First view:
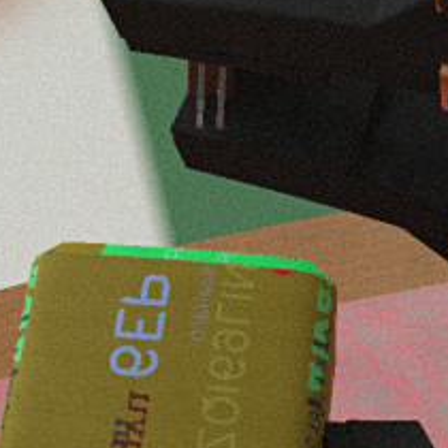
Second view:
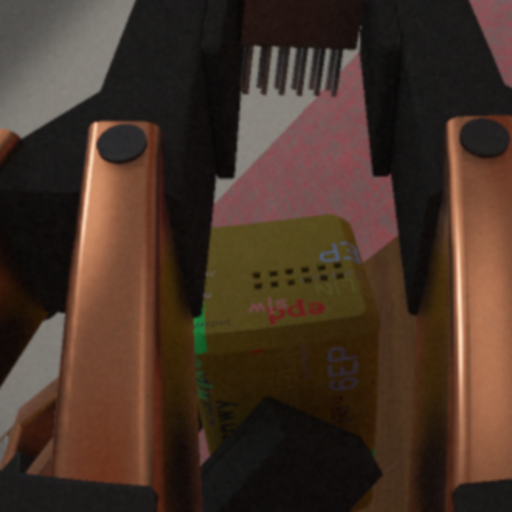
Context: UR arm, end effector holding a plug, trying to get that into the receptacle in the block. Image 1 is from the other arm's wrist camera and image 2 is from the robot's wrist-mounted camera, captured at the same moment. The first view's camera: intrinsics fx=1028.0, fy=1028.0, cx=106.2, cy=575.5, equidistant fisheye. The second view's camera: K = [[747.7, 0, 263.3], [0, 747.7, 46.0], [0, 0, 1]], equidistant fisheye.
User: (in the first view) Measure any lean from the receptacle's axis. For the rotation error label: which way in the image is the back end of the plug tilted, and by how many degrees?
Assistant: Left, 5°
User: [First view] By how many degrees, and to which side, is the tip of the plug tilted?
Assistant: 5° to the right
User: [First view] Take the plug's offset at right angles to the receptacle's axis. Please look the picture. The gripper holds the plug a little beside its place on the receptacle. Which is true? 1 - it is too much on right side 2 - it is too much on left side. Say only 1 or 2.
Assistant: 2
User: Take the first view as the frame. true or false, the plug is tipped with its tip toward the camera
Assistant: true
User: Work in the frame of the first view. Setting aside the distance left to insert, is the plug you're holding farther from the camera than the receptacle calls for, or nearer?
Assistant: Farther
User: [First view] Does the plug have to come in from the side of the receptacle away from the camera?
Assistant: Yes
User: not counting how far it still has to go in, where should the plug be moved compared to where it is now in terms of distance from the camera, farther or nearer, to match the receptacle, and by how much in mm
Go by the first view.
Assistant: nearer, 1.6 mm
